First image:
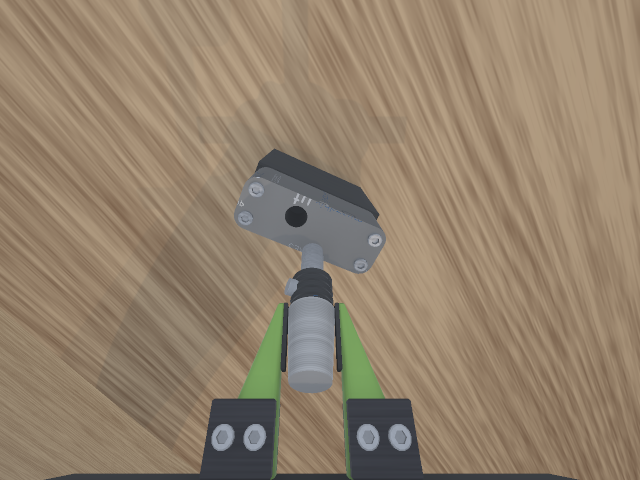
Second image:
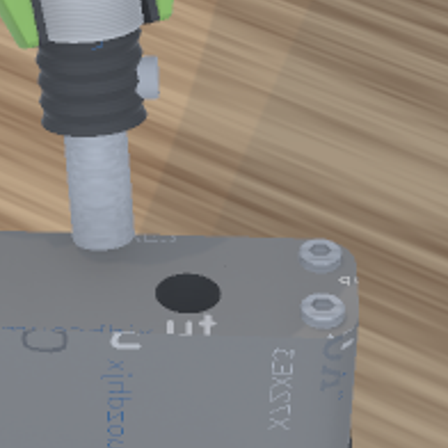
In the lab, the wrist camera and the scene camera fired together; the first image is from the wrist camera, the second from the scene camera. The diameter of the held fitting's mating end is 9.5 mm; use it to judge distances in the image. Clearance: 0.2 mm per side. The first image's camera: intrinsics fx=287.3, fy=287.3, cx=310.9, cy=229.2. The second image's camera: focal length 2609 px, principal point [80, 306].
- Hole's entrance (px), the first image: [296, 216]
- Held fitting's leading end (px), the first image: [312, 251]
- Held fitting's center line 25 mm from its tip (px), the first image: [311, 292]
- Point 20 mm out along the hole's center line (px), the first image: [293, 234]
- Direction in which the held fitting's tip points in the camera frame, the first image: [0.01, -0.58, 0.82]
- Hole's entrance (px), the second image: [188, 293]
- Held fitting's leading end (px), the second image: [103, 238]
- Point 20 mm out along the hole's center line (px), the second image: [191, 183]
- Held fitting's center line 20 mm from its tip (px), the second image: [93, 115]
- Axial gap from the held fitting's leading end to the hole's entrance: 1 mm
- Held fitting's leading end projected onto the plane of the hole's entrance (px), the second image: [103, 244]
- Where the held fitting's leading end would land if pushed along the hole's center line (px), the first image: [312, 249]
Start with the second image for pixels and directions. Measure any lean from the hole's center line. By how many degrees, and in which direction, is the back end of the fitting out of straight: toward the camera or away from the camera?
13°, away from the camera
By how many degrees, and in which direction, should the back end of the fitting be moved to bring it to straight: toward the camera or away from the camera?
13°, toward the camera
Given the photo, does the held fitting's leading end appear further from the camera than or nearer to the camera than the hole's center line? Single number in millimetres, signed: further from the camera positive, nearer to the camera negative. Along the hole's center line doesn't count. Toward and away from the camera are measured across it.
12
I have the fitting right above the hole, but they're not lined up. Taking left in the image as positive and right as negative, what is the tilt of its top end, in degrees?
5°
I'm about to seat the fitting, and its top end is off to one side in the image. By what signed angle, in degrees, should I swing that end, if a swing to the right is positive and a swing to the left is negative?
5°
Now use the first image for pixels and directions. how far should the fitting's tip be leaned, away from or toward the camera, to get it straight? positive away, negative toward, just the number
+14°
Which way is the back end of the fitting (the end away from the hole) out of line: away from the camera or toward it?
Away from the camera
